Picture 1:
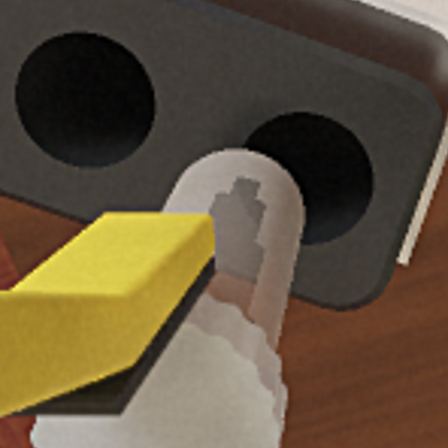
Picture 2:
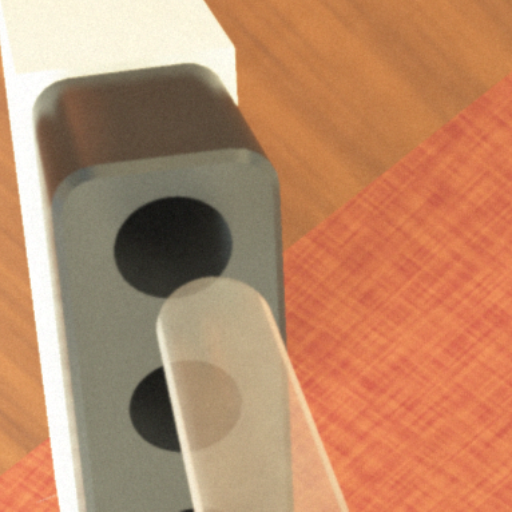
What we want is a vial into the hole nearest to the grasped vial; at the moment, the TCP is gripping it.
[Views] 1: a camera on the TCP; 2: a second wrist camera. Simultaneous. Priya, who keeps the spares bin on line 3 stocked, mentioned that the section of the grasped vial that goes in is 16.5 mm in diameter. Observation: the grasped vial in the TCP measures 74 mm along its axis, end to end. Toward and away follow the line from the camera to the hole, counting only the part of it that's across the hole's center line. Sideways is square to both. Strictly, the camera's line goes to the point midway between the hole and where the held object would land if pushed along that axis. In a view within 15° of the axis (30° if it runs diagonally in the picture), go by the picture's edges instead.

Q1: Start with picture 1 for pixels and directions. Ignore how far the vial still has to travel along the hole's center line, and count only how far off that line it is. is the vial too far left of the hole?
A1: yes

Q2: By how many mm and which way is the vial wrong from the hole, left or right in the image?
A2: 6.4 mm left

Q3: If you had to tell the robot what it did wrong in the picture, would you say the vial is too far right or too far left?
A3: I'd say it's too far left.

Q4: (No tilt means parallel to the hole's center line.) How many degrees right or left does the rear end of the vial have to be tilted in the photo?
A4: 6° left.

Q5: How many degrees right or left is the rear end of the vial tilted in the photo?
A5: 6° right.

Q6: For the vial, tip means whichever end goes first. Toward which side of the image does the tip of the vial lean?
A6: Left

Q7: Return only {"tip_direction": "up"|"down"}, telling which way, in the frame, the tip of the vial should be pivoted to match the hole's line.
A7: {"tip_direction": "up"}

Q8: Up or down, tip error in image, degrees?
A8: Down 2°

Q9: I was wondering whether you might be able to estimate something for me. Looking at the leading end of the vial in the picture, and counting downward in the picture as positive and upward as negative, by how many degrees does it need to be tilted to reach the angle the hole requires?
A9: -2°

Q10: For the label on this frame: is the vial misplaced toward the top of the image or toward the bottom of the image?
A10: Bottom

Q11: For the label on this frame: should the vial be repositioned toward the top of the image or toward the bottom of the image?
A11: Top

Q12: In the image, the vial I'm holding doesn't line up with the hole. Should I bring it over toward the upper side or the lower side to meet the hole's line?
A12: upper
